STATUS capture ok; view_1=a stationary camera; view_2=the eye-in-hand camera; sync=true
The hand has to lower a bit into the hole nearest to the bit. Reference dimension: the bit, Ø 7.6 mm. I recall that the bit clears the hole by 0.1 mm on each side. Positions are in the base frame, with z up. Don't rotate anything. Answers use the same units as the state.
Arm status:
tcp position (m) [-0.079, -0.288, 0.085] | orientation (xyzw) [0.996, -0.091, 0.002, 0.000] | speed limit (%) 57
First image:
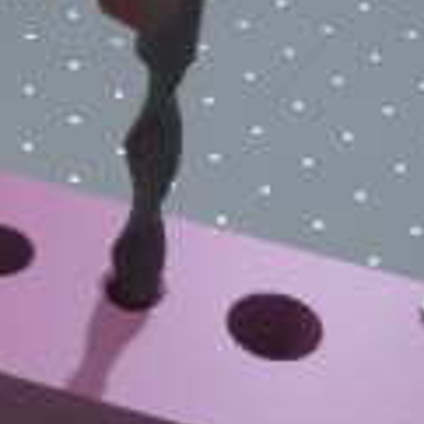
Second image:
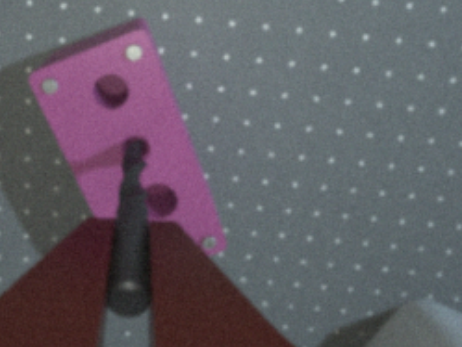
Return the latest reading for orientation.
[0.996, -0.091, 0.002, 0.000]
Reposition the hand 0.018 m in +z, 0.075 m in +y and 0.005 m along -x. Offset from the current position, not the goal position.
[-0.005, 0.075, 0.018]
